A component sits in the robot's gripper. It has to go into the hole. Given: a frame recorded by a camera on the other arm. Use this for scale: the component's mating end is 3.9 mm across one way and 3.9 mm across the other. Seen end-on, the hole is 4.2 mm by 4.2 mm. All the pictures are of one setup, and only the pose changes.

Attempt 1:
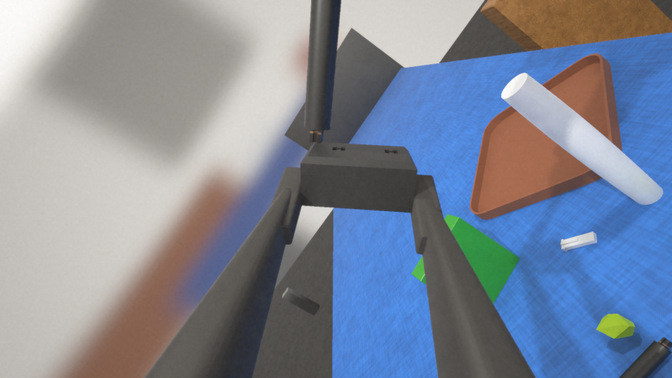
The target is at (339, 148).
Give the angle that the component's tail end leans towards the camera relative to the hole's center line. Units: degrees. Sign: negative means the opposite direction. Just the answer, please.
0
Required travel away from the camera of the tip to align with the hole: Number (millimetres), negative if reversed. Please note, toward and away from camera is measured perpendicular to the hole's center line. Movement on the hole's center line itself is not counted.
-5.2
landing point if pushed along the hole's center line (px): (316, 144)

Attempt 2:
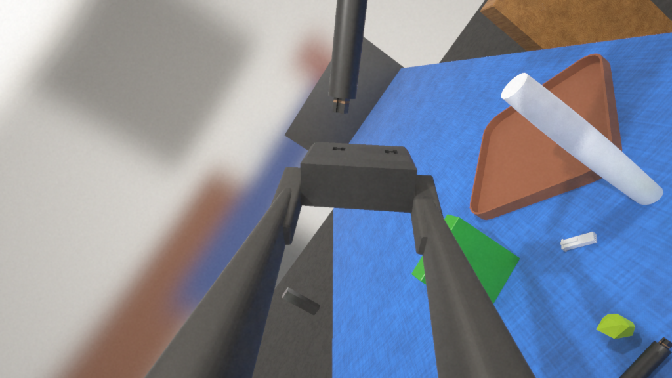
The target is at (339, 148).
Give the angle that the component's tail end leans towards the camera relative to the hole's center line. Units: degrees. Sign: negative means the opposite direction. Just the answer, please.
-1
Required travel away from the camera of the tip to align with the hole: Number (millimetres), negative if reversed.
-1.9
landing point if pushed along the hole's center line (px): (339, 147)

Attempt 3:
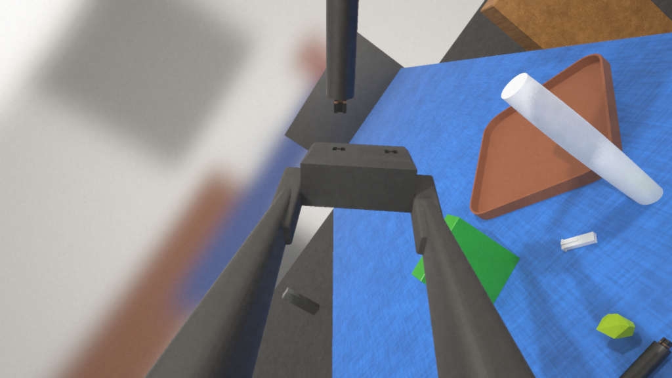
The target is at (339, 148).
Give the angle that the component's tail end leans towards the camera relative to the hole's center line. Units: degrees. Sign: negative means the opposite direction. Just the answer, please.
9
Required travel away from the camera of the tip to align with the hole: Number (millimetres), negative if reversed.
-1.8
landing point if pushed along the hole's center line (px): (338, 147)

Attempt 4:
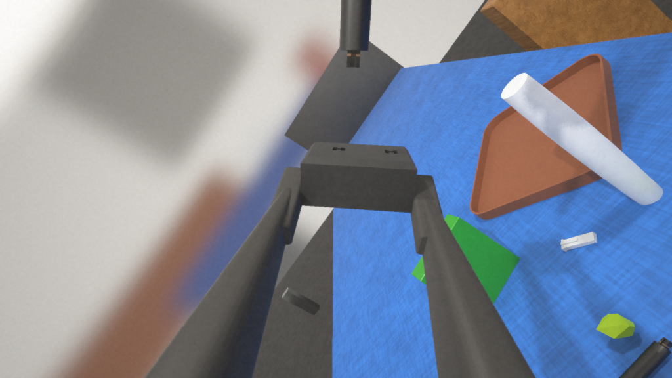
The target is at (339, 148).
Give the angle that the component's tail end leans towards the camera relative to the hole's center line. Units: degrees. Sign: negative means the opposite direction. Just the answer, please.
0
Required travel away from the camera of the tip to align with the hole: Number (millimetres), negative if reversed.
-3.2
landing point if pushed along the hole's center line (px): (349, 146)

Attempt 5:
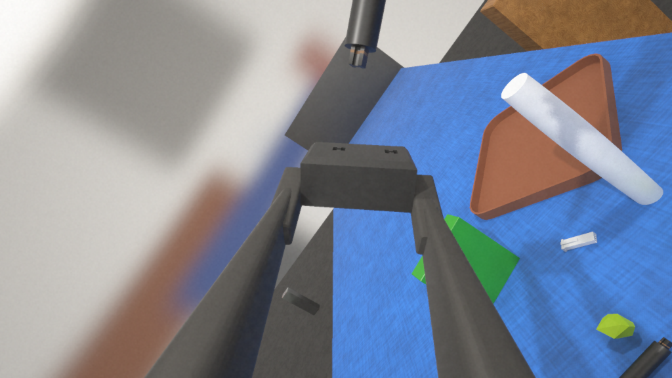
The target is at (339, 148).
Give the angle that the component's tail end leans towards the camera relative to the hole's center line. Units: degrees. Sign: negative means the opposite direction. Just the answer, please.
-11
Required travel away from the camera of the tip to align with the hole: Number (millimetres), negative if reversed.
7.9
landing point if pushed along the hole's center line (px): (352, 155)

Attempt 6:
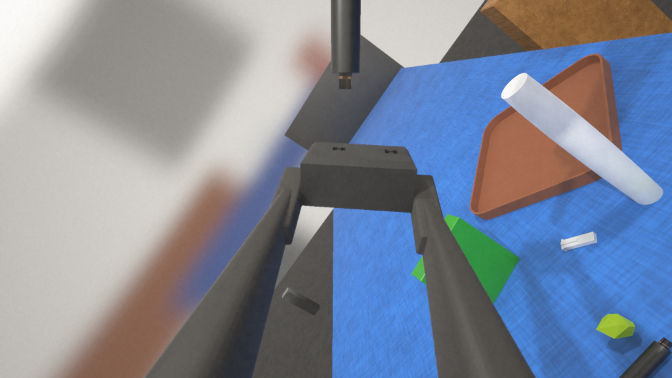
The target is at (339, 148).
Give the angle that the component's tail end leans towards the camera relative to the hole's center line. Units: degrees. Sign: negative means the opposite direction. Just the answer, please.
-4
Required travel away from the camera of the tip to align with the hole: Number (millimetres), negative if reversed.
-2.5
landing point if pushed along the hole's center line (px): (342, 147)
